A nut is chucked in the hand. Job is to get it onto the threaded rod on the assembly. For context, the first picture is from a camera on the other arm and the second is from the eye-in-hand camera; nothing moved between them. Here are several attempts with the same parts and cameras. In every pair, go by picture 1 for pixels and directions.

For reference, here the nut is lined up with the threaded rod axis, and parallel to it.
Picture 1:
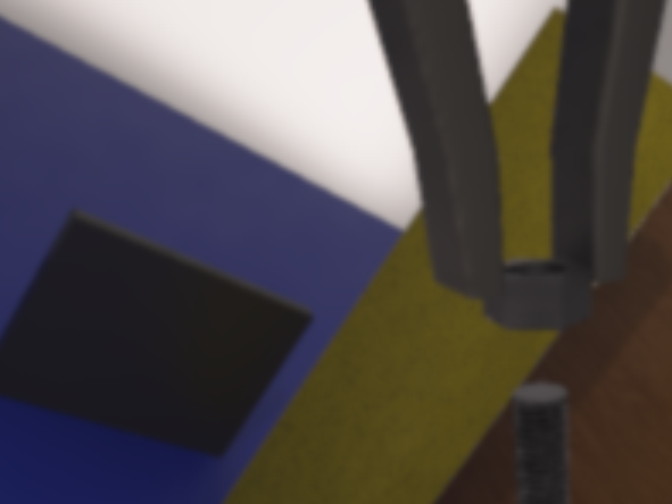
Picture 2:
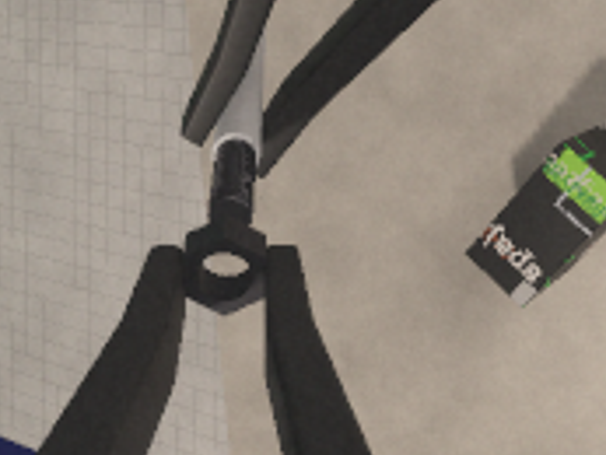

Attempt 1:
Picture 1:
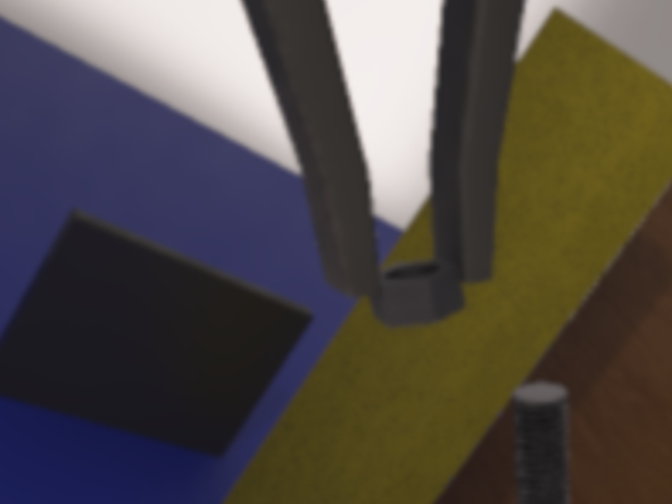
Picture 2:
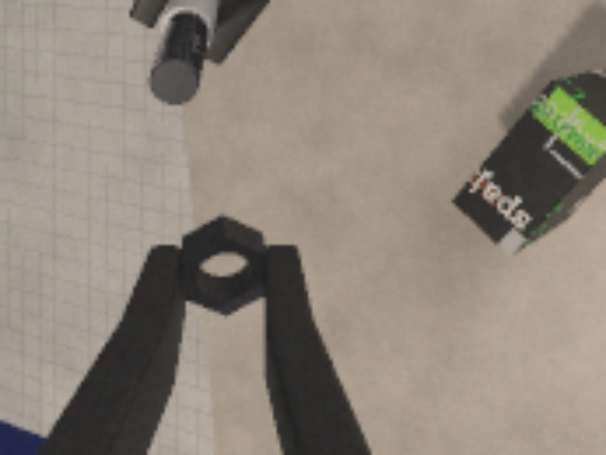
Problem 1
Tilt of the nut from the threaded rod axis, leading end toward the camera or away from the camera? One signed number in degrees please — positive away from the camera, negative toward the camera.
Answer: 3
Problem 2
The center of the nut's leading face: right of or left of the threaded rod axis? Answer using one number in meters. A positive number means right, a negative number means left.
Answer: -0.0170
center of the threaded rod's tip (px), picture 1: (539, 391)

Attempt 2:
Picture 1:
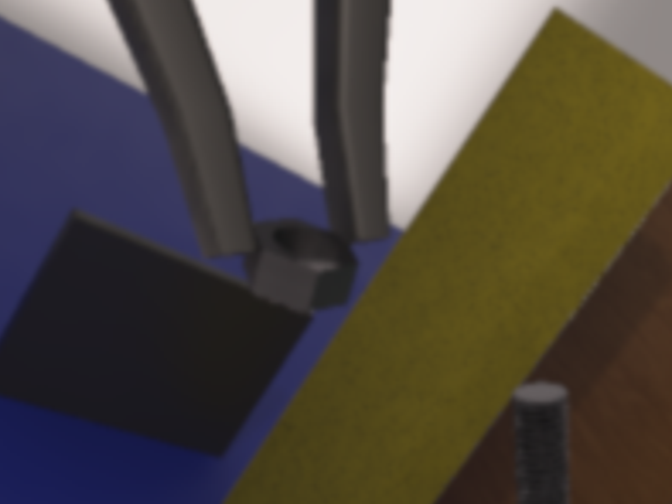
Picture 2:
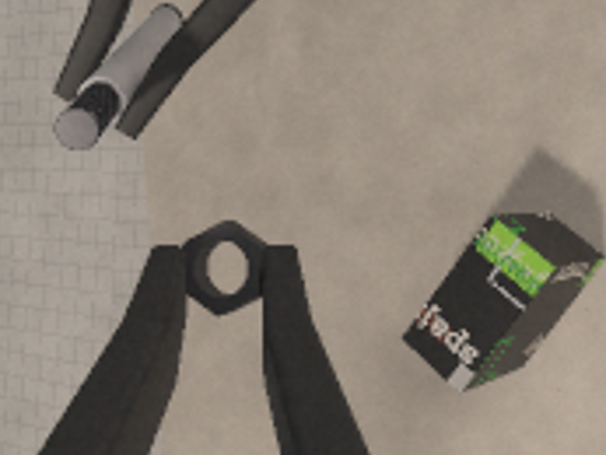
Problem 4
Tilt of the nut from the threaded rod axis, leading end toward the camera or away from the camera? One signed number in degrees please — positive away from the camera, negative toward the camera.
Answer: 15
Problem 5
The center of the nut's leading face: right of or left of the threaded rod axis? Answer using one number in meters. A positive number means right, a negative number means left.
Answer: -0.0323
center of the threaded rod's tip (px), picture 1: (539, 391)
